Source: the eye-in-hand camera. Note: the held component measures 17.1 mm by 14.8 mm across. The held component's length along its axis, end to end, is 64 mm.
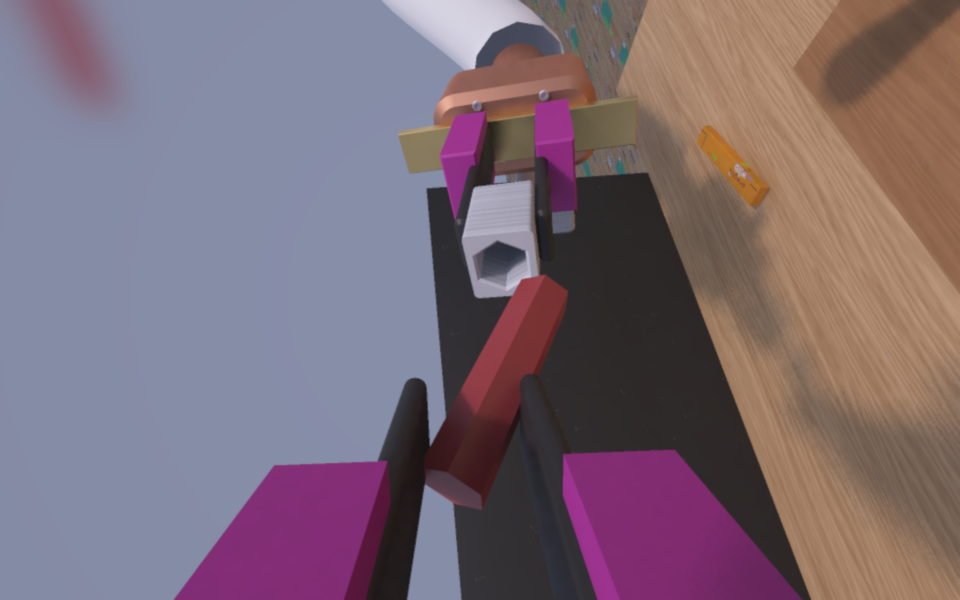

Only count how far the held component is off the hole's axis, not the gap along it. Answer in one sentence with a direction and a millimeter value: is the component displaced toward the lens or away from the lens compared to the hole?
It is displaced 2 mm away from the lens.
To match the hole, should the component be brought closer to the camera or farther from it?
Closer
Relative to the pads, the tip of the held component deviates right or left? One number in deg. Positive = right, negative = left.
26
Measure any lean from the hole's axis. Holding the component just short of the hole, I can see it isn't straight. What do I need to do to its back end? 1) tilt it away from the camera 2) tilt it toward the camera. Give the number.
2
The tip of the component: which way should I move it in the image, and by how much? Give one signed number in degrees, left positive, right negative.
19°
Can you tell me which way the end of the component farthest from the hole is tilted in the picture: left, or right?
Left
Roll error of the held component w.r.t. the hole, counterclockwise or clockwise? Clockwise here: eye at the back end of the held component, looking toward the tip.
Clockwise
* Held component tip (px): (543, 294)
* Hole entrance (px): (502, 266)
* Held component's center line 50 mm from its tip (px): (477, 432)
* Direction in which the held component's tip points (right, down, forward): [0.41, -0.66, 0.63]
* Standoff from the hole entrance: 11 mm
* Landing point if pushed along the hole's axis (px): (542, 272)
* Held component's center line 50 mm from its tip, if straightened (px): (546, 438)
